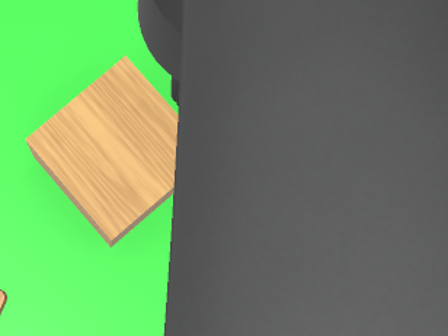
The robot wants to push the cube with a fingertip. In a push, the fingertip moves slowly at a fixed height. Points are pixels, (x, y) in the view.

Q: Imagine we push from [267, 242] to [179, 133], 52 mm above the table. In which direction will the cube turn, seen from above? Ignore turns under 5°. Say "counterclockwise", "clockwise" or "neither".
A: counterclockwise
